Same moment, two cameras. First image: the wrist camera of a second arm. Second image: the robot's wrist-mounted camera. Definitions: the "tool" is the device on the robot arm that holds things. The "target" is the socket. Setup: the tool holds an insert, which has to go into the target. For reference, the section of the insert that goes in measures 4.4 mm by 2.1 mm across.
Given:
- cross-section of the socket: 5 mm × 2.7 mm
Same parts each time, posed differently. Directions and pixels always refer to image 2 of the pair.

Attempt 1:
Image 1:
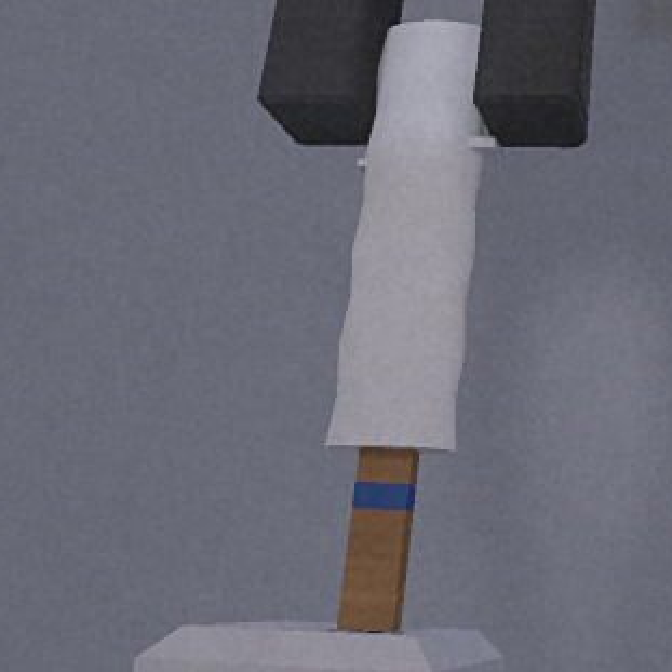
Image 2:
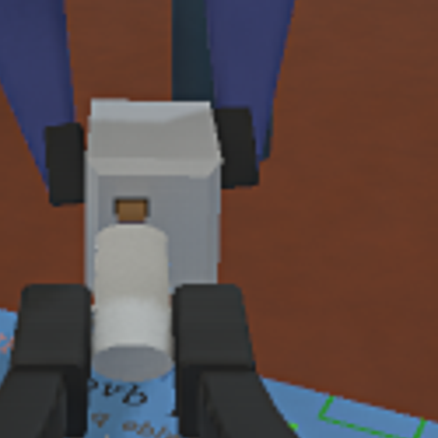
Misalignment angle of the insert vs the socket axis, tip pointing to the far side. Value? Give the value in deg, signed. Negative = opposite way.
0
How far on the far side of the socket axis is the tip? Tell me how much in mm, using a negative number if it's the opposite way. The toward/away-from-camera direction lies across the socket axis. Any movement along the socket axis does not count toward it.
0.0
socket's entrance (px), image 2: (131, 207)
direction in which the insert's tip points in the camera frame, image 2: [0.00, -0.29, 0.96]

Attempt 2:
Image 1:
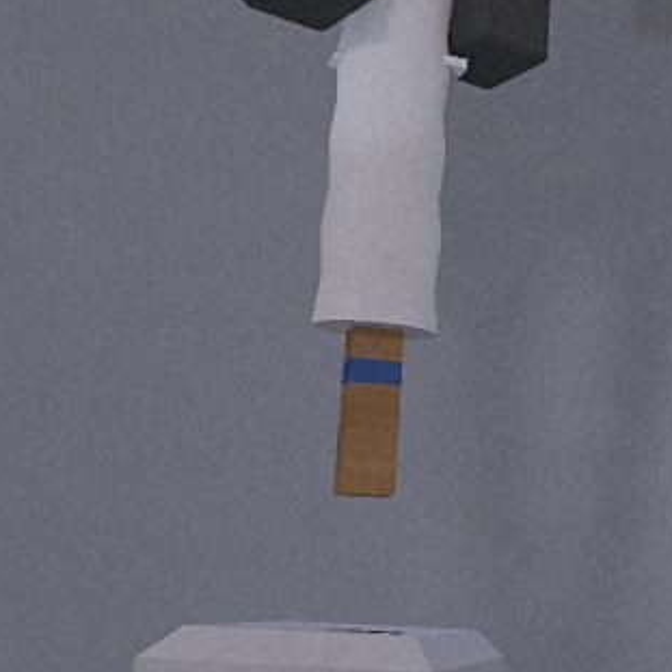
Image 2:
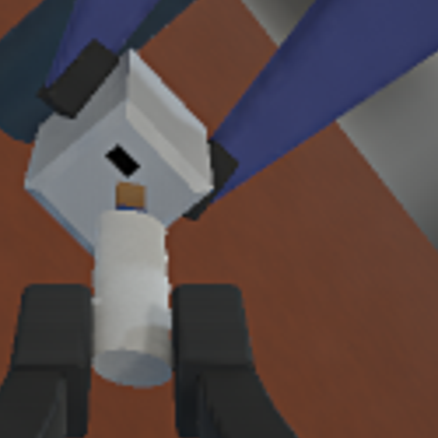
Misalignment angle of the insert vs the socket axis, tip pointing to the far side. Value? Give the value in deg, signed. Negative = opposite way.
-4
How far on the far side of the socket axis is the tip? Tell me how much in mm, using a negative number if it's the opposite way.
0.9
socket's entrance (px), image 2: (122, 161)
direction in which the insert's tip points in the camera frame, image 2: [-0.01, -0.36, 0.93]

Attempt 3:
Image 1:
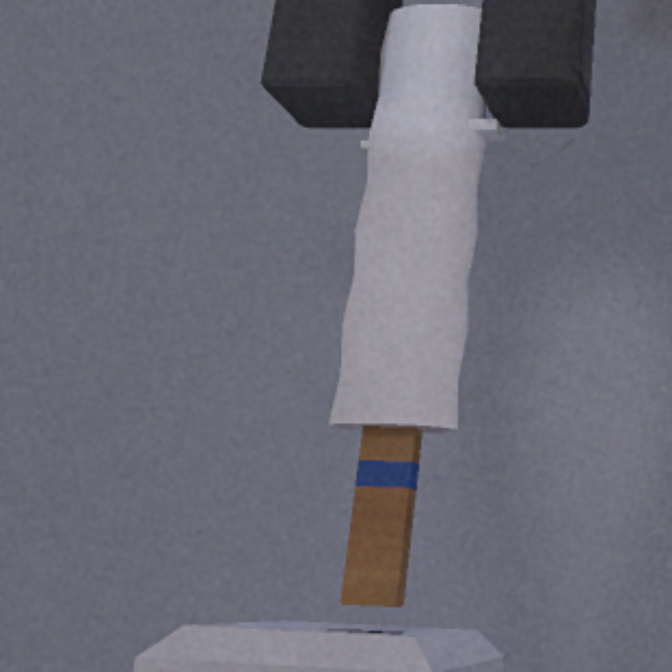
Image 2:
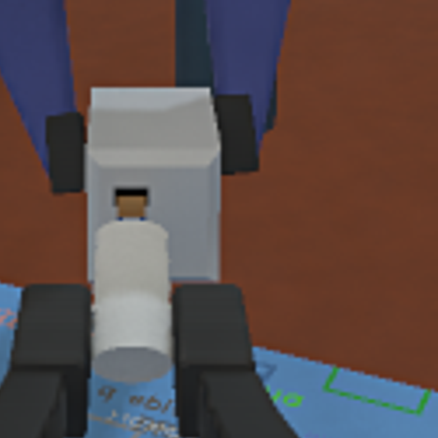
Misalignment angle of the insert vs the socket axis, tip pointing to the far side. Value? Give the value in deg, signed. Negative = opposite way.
0
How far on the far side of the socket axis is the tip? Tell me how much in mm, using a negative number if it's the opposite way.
0.0
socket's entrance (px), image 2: (131, 197)
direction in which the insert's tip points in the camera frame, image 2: [0.00, -0.31, 0.95]

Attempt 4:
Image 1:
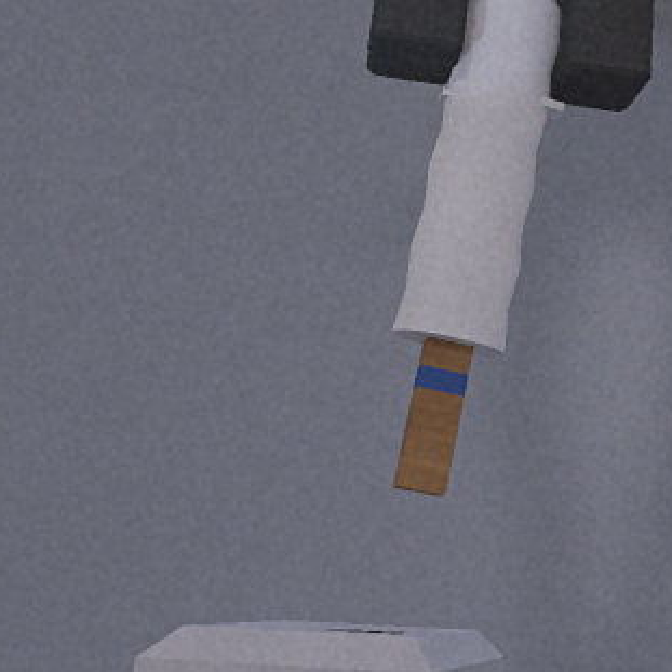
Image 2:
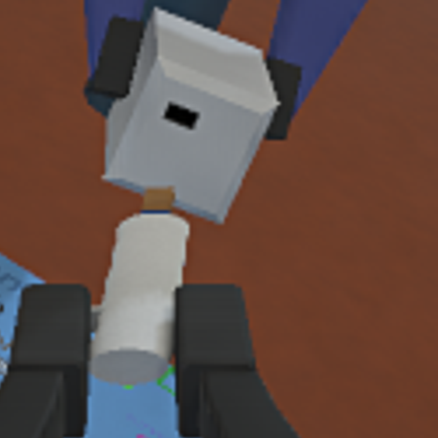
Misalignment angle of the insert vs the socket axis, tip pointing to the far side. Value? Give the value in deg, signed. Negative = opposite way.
-2
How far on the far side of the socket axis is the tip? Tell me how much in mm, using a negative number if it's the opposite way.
8.7
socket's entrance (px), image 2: (181, 116)
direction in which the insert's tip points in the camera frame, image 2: [0.10, -0.35, 0.93]
